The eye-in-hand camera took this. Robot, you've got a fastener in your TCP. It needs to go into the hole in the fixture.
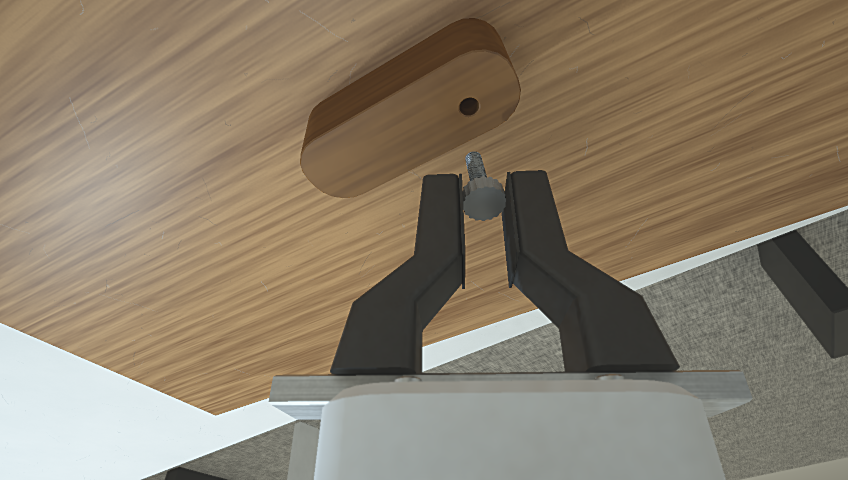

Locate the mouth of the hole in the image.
(469, 107)

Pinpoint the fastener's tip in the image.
(473, 157)

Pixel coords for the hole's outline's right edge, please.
(479, 104)

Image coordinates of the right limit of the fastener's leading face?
(481, 155)

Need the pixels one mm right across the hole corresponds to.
3.4

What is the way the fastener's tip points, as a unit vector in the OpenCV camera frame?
[-0.06, -0.70, 0.72]

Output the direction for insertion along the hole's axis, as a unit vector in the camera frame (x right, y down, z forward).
[-0.06, -0.72, 0.69]

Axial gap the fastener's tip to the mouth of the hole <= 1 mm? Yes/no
No

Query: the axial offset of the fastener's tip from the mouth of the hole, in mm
9.1 mm

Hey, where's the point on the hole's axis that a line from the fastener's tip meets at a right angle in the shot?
(473, 123)

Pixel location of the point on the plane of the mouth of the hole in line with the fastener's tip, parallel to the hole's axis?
(469, 140)

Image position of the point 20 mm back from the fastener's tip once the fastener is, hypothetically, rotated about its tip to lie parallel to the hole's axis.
(483, 201)

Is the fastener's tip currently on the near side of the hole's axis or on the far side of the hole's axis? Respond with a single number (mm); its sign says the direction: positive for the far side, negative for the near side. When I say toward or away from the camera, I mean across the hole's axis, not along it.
11.5

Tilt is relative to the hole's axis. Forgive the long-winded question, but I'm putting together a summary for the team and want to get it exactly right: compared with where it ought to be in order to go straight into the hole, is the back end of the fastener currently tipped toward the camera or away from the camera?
Toward

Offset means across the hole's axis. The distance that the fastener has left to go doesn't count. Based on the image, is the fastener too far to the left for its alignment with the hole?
Yes

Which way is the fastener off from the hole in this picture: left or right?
left
